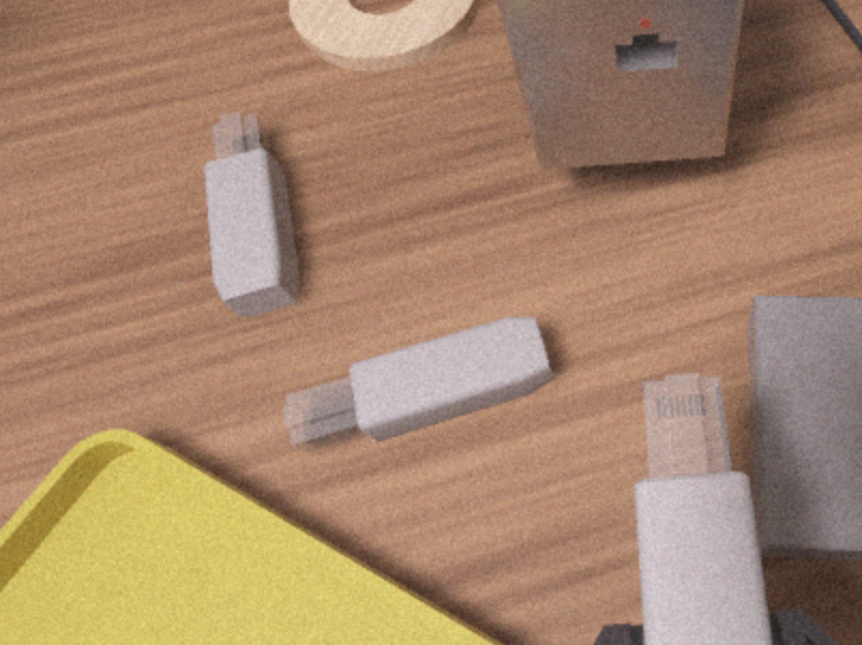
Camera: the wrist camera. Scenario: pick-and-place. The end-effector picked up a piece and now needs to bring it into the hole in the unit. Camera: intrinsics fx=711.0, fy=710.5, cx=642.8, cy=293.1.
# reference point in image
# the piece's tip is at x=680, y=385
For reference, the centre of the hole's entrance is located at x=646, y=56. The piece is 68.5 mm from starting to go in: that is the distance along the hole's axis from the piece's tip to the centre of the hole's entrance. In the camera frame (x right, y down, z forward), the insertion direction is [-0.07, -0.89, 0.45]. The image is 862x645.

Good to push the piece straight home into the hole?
Yes. It's lined up and straight, so slide it straight in.
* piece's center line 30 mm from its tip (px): x=701, y=596
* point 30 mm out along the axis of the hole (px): x=659, y=180
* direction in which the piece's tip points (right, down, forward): [-0.07, -0.89, 0.45]
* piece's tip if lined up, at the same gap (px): x=679, y=385
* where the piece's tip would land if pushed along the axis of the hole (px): x=646, y=56
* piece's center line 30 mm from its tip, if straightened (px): x=701, y=596
